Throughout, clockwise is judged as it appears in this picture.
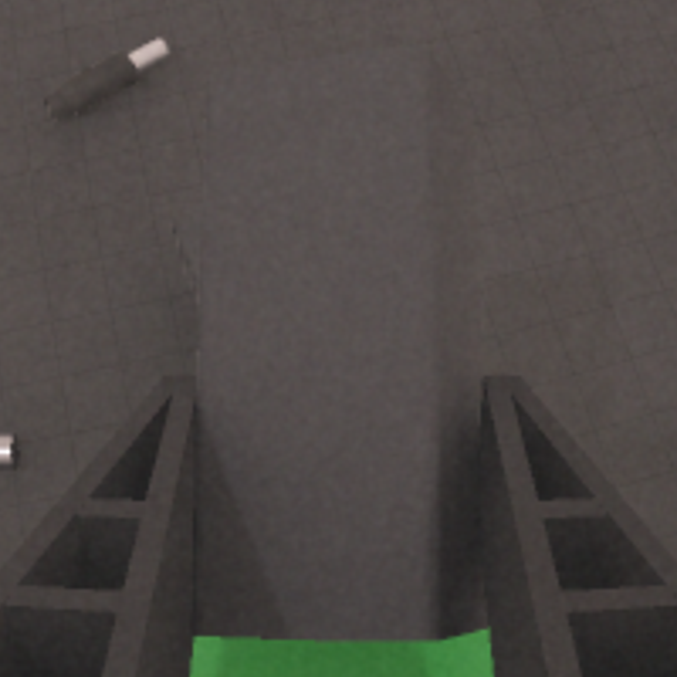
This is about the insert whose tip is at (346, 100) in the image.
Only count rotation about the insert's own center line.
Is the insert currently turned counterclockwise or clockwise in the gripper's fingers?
counterclockwise
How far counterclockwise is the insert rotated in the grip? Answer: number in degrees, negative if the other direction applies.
+18.0
